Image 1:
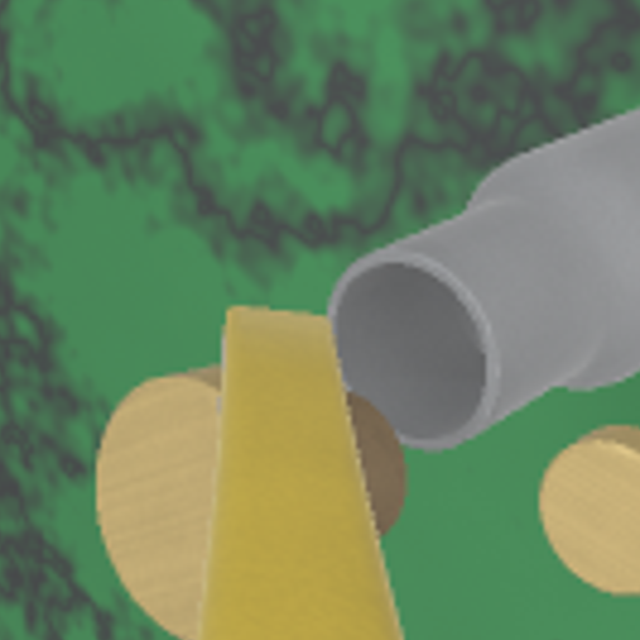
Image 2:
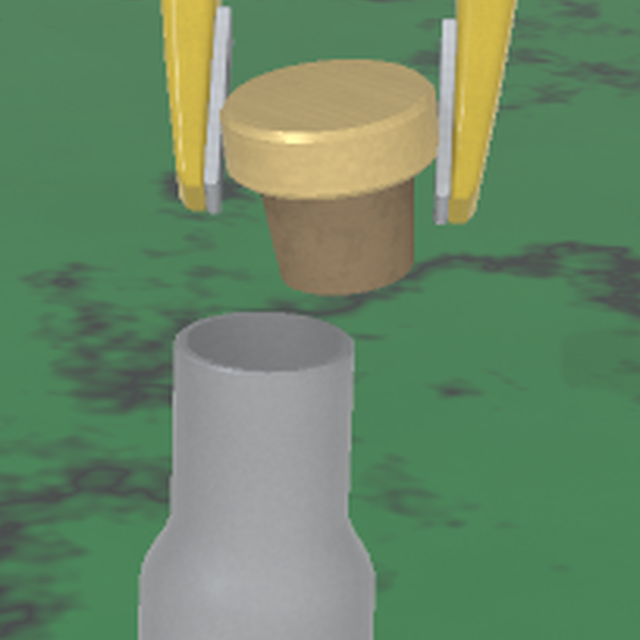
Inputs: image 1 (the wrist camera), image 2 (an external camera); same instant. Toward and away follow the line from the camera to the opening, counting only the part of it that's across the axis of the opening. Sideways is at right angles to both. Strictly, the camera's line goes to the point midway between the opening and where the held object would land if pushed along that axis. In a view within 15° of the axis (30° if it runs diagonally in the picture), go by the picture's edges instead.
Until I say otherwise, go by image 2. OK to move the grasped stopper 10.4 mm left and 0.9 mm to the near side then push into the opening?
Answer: No. Swing the grasped stopper's rear end 8° right and 5° to the far side, pivoting on its leading end. Then make that move, and push it straight in.
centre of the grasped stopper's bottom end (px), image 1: (343, 467)
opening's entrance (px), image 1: (407, 352)
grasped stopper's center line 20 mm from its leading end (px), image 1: (213, 507)
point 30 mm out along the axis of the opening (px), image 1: (227, 446)
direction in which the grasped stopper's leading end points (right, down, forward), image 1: [0.68, -0.14, 0.72]
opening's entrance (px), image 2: (265, 341)
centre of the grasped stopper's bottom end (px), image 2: (347, 267)
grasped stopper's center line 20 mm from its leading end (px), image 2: (330, 126)
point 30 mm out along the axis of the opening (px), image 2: (271, 124)
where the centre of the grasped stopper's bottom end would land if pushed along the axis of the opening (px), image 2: (344, 341)
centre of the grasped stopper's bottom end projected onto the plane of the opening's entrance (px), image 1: (400, 435)
